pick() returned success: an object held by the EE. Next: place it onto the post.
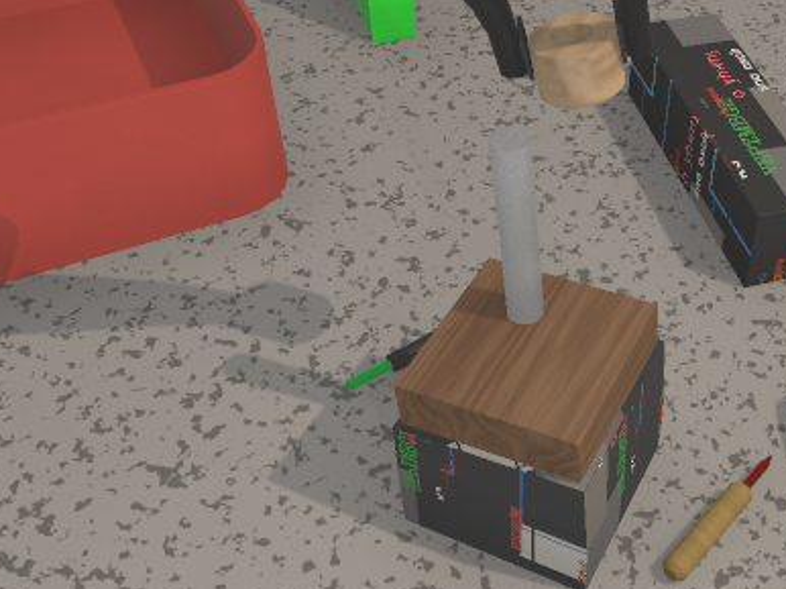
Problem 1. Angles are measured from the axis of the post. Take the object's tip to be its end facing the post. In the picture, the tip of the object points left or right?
right
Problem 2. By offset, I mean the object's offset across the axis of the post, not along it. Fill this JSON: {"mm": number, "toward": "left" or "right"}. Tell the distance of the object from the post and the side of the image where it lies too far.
{"mm": 21, "toward": "right"}
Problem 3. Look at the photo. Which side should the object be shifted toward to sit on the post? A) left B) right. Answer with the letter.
A
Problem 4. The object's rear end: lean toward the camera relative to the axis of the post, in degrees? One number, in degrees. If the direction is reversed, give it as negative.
-3
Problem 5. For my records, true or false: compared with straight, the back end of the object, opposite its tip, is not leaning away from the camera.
False
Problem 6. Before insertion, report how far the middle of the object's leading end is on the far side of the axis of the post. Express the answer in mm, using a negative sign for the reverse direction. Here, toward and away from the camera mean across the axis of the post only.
19
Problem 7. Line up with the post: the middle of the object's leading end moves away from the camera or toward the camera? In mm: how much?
toward, 19 mm
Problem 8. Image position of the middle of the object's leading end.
(582, 85)
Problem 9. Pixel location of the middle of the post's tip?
(509, 139)
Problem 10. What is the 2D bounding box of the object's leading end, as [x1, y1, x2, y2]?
[539, 62, 625, 109]
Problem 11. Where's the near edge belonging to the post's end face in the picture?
(509, 151)
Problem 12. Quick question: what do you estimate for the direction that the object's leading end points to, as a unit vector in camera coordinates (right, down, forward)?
[0.15, 0.74, 0.65]
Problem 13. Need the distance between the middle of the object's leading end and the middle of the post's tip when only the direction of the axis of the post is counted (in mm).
3 mm
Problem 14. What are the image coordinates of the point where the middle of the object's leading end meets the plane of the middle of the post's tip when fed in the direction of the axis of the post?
(582, 95)
